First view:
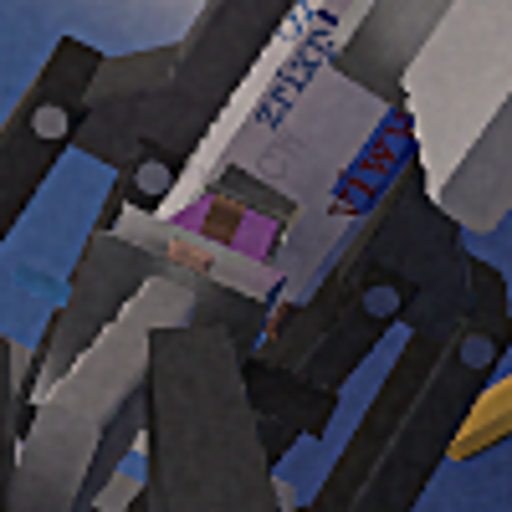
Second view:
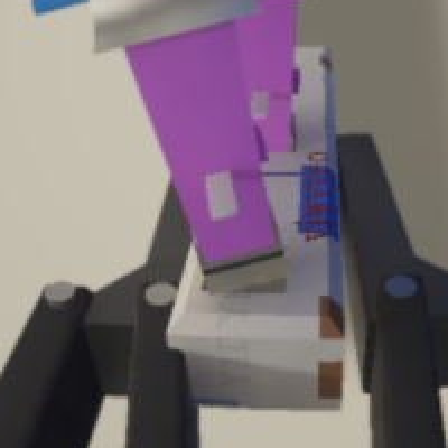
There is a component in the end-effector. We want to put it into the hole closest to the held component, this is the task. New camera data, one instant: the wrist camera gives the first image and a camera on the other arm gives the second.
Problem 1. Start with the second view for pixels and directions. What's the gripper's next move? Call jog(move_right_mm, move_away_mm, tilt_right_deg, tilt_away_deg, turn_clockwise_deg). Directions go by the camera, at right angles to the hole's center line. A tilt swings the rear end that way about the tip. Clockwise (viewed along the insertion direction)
jog(0.2, 1.7, 11, -2, 12)
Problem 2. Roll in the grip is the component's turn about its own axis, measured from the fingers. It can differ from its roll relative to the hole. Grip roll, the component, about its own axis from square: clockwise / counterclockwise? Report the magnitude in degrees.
22° clockwise
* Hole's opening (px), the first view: (243, 220)
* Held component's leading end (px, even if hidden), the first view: (236, 236)
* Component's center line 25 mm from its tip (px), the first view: (193, 292)
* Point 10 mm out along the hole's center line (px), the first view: (241, 250)
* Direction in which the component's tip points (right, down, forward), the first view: [0.30, -0.20, 0.93]
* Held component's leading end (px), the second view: (245, 265)
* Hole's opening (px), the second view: (246, 267)
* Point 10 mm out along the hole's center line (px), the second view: (243, 207)
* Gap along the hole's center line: 1.7 mm
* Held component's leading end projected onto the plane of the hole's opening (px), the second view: (246, 275)
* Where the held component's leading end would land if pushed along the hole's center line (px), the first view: (236, 231)
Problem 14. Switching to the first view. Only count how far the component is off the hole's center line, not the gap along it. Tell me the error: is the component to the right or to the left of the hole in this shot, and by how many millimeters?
To the left, 0.8 millimeters
